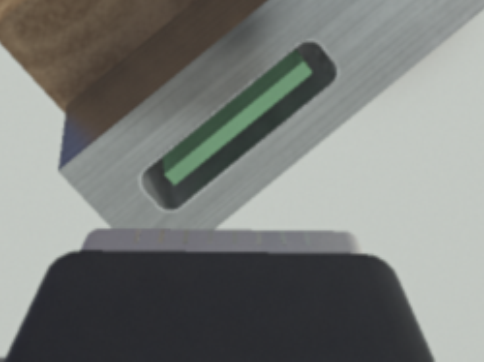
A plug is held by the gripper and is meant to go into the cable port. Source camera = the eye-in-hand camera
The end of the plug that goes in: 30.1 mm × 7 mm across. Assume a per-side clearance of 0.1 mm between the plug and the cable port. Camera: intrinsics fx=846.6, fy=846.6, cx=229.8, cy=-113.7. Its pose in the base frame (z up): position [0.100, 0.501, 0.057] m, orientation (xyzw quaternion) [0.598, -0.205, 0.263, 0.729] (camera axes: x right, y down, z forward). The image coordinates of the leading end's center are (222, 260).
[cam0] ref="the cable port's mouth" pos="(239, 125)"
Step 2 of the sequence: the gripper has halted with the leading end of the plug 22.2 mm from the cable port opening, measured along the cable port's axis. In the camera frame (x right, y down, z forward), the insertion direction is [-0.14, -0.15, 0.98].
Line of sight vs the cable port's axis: 26°
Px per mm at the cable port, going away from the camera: 7.0
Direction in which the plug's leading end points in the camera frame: [0.00, 0.00, 1.00]
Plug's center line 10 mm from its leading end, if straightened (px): (235, 320)
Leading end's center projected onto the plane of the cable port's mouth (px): (200, 165)
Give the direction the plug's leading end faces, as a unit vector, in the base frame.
[0.01, -0.98, 0.20]
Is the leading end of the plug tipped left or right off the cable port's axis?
Right
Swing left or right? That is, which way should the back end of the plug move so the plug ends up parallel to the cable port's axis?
Right
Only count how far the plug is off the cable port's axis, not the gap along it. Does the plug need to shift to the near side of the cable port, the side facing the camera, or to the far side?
near
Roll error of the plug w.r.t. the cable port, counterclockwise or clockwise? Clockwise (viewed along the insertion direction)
Clockwise
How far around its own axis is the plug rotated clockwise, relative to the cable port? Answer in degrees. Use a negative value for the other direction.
40
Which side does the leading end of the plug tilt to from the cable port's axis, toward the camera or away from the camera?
Away
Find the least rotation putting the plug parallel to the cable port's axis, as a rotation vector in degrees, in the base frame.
[12, 0, -1]
